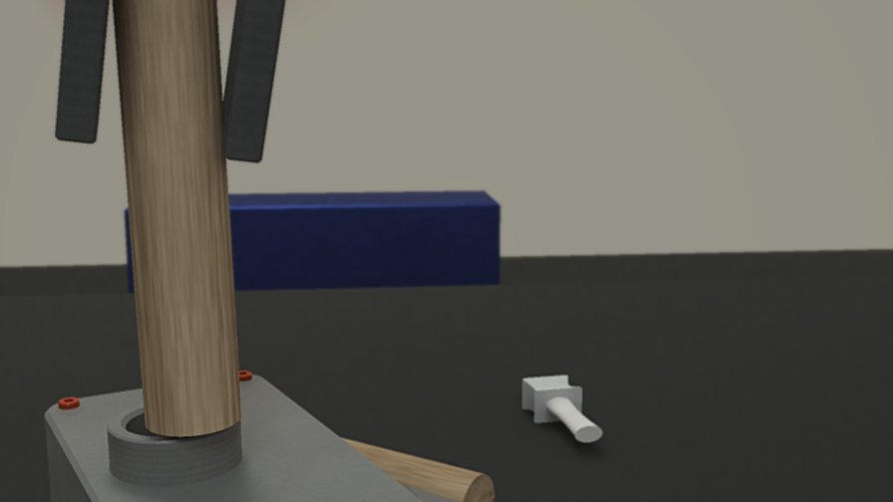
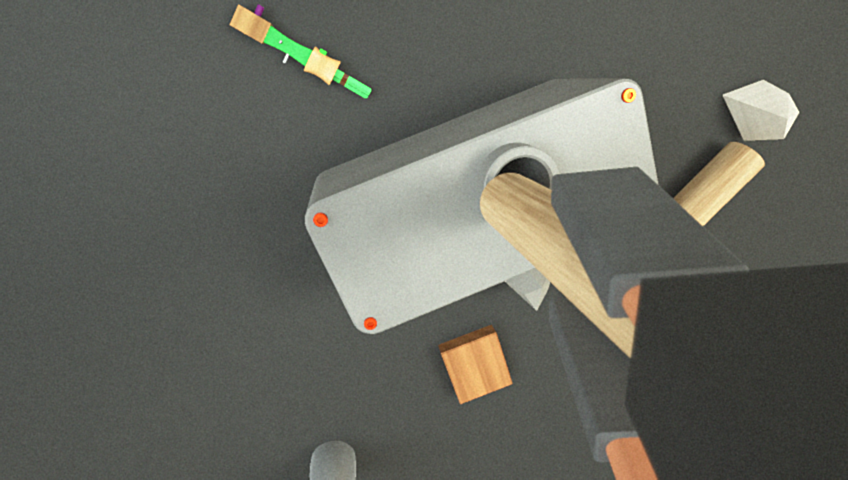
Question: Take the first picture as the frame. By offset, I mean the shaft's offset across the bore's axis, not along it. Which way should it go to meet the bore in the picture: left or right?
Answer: Left

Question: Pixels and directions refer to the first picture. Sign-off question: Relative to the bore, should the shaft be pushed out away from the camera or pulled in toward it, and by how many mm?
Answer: Out away from the camera, 5.5 mm

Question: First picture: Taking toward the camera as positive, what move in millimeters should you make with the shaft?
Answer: -5.5 mm

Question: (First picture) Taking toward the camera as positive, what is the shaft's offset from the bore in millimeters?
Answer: 5.5 mm
